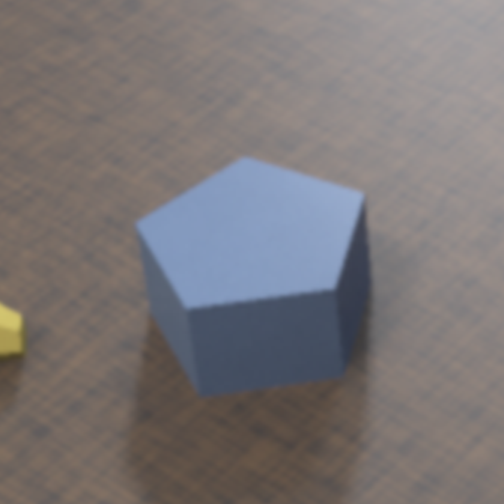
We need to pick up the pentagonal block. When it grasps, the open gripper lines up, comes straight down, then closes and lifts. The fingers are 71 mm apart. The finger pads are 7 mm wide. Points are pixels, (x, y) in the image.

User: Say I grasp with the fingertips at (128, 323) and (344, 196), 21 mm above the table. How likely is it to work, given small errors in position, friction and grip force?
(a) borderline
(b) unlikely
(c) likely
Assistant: c
